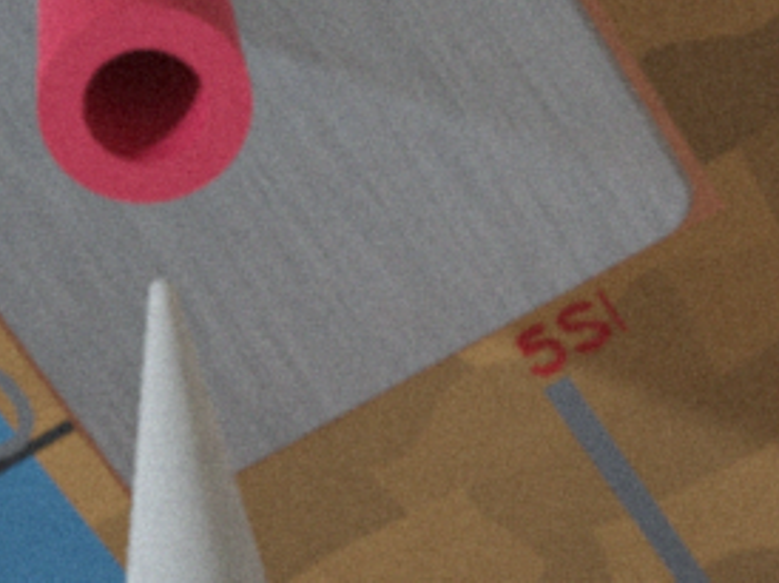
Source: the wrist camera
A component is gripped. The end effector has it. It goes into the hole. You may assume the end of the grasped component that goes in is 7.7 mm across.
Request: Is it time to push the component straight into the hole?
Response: Yes. It's lined up and straight, so guide it straight in.
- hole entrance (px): (144, 106)
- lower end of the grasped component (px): (163, 291)
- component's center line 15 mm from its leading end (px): (181, 456)
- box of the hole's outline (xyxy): [81, 48, 207, 163]
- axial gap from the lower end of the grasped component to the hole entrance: 23 mm
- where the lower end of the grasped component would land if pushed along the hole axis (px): (144, 107)
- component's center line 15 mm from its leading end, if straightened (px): (181, 457)
